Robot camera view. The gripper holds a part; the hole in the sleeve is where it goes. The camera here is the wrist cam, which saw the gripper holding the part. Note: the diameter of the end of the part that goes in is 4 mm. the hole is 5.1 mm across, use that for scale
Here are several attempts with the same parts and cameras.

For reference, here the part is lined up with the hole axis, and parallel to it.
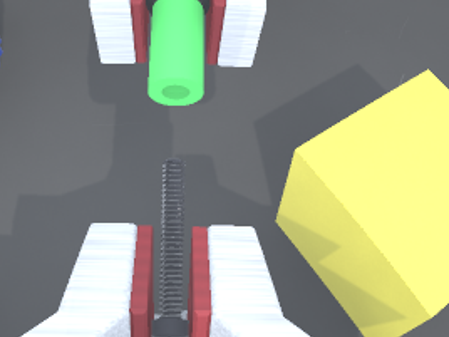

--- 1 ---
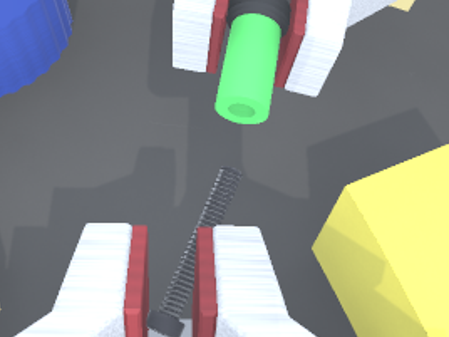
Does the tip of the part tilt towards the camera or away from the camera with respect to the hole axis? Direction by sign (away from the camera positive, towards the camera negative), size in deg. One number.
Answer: 0
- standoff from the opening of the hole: 13.8 mm

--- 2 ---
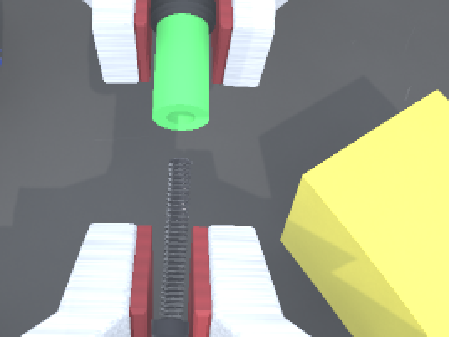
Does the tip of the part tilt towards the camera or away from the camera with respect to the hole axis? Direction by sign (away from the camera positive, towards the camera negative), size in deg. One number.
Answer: -1
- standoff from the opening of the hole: 8.7 mm

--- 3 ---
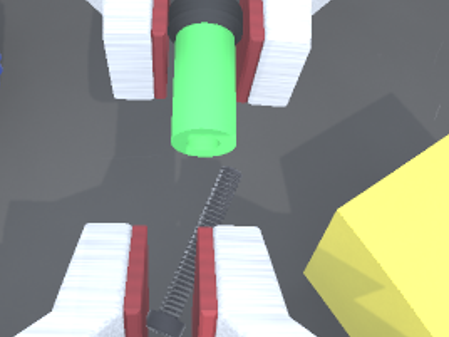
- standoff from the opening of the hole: 0.8 mm

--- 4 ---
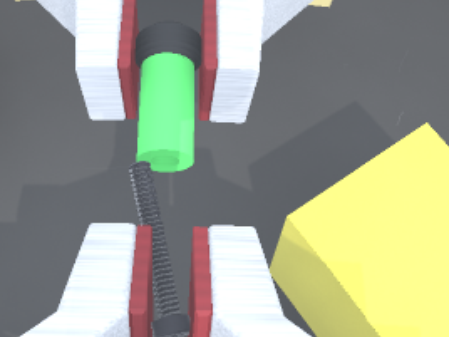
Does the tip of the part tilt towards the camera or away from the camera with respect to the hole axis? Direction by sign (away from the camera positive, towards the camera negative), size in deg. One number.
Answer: 3
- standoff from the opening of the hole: 1.8 mm

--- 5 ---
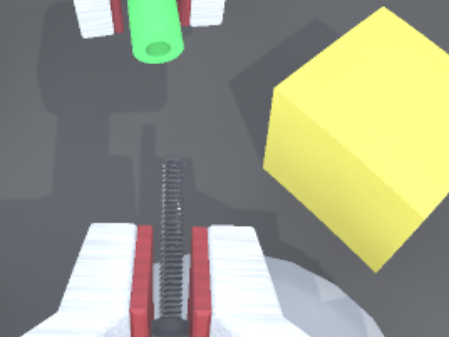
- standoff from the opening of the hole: 26.4 mm

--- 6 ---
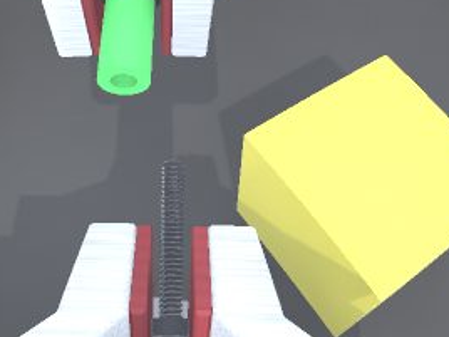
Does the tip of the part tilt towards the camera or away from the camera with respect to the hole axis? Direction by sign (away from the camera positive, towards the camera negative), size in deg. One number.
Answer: 3
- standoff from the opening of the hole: 17.1 mm
